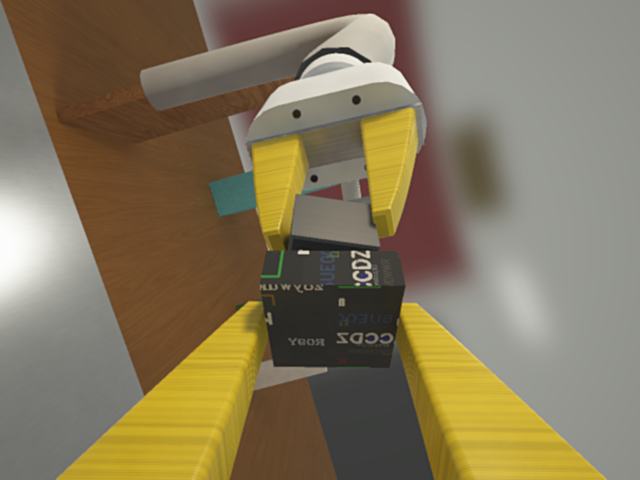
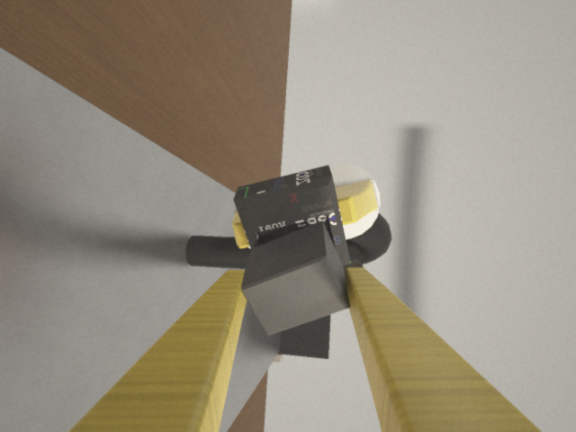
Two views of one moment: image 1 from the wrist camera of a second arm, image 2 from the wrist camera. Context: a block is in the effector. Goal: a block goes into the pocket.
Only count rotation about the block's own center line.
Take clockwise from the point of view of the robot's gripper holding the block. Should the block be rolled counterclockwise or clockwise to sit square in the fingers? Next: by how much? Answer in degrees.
clockwise, 23°

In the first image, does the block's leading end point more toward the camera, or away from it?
toward

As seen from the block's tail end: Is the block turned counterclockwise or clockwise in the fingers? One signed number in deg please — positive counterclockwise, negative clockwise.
23
